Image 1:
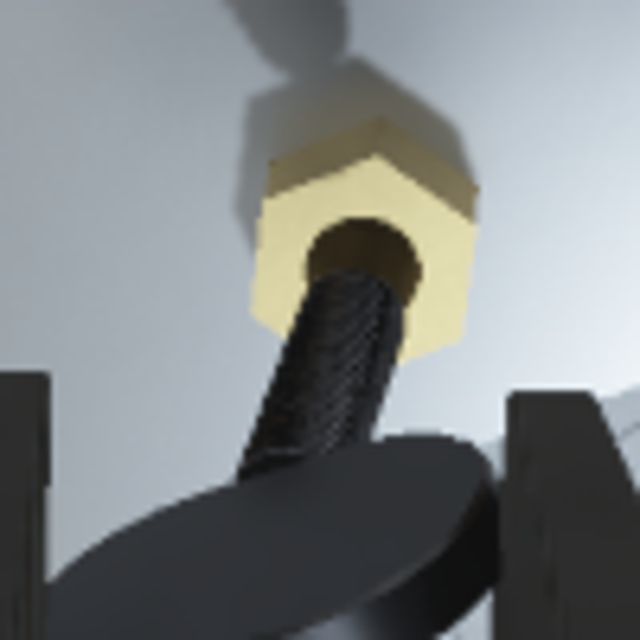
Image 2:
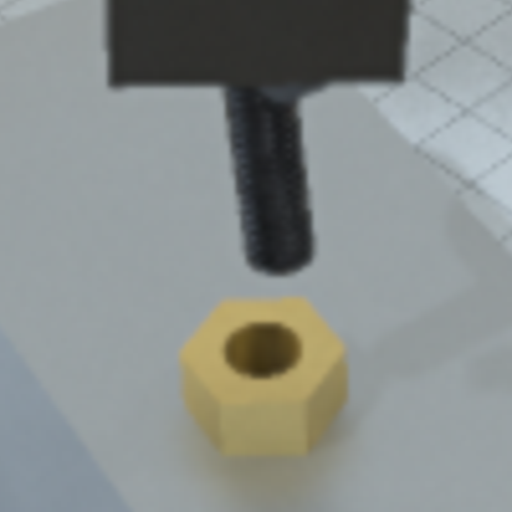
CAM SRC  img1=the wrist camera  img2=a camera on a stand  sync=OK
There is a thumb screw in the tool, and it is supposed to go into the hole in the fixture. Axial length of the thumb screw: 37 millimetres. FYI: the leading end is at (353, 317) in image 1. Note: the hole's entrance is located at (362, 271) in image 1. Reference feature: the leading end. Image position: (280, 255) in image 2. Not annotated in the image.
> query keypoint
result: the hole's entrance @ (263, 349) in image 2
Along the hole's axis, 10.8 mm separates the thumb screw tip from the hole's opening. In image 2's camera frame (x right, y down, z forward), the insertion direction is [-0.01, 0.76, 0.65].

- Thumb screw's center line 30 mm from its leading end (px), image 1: (251, 605)
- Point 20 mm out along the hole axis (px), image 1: (343, 420)
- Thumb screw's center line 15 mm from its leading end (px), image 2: (262, 107)
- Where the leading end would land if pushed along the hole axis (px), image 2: (284, 348)
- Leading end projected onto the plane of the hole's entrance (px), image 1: (363, 241)
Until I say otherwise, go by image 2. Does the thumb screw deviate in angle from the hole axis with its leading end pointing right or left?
Right
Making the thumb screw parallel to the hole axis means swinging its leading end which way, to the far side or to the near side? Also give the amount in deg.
Far side, 6°
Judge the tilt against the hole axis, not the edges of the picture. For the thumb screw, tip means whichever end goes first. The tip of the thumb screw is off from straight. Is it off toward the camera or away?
toward
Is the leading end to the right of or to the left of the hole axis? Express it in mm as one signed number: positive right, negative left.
2
